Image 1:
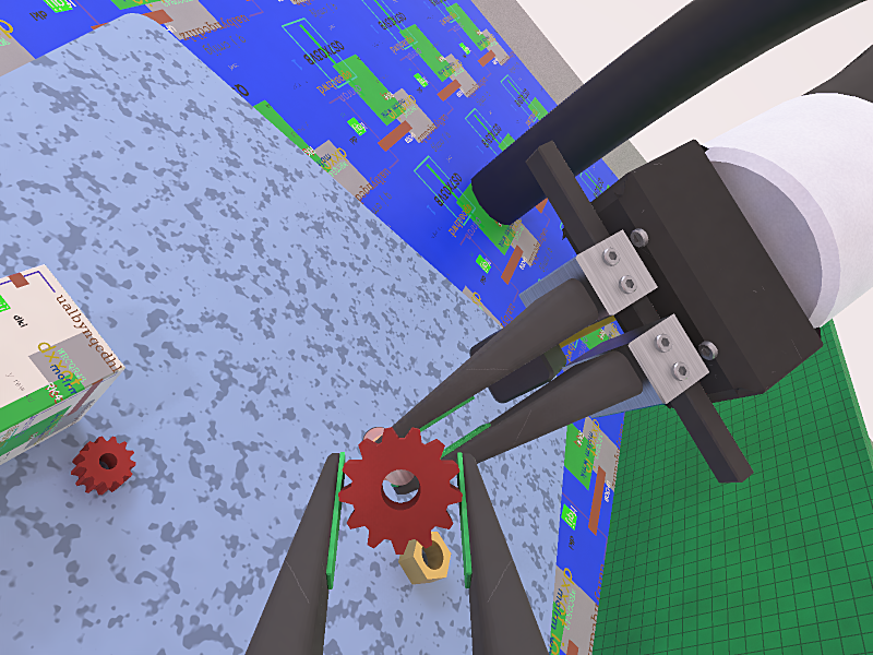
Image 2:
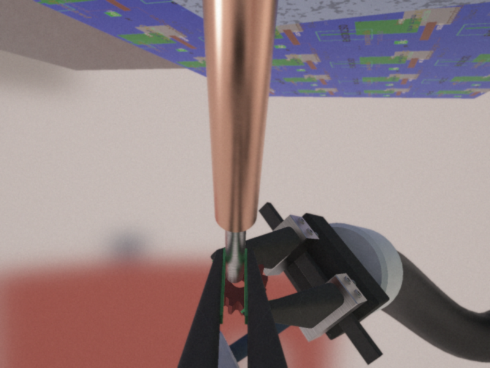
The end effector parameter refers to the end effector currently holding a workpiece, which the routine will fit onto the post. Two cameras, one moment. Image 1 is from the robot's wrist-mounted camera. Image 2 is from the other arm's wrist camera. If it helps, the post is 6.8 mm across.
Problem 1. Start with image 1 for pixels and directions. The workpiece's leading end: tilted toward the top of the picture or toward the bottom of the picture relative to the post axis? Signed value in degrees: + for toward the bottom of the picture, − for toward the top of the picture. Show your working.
Leading end at (400, 483)
10 mm back along its center line: (400, 489)
If it were straight, that would be at (404, 489)
The difference has a component of 0.0 px toward the top of the picture
At about 5.55 px/mm, that's 0.0 / 5.55 = 0.0 mm
Its tail end leans asin(0.0 / 10) = 0° that way
So: 0
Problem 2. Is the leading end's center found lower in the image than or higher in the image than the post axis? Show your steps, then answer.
Leading end at (400, 483), post at (399, 468)
Gap along the axis ≈ 6.0 mm
Pushed straight on, it lands at (399, 480)
Its miss has a component of 11.9 px toward the bottom of the picture
Scale that way ≈ 4.88 px/mm
Offset = 11.9 / 4.88 = 2.4 mm
So: lower
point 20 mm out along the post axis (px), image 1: (407, 478)
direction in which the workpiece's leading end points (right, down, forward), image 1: [-0.05, 0.14, 0.99]
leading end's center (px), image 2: (239, 278)
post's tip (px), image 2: (234, 274)
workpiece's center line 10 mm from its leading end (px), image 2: (238, 287)
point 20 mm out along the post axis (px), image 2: (234, 296)
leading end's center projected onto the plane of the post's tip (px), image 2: (240, 271)
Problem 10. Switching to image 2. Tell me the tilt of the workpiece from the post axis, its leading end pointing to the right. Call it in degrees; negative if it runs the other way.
2
